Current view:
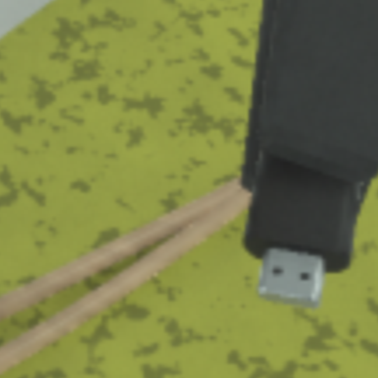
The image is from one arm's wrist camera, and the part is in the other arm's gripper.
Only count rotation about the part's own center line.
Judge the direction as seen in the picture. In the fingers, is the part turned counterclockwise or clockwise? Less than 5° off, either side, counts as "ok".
counterclockwise
